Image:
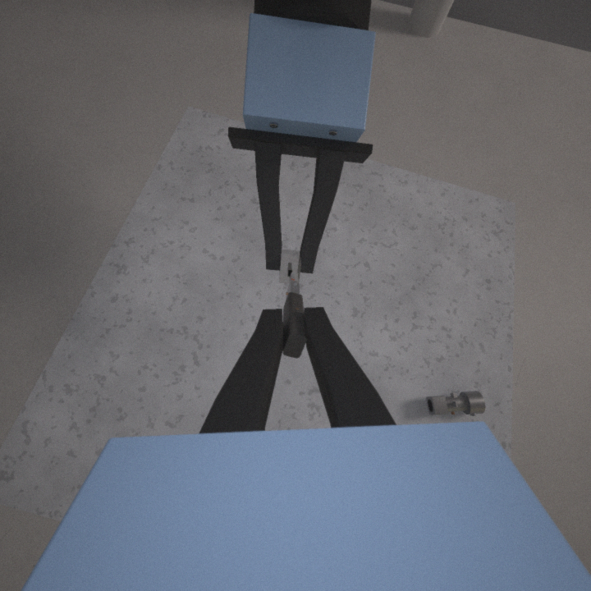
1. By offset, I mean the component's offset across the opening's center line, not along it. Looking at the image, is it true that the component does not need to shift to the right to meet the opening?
Yes
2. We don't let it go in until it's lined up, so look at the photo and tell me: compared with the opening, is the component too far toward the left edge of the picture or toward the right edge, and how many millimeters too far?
Toward the right edge, 1.1 mm
